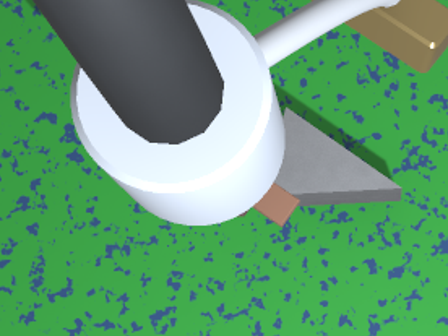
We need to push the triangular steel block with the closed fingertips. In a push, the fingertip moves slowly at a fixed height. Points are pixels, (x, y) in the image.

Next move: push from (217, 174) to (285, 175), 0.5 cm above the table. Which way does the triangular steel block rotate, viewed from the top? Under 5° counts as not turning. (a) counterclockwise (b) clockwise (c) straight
c
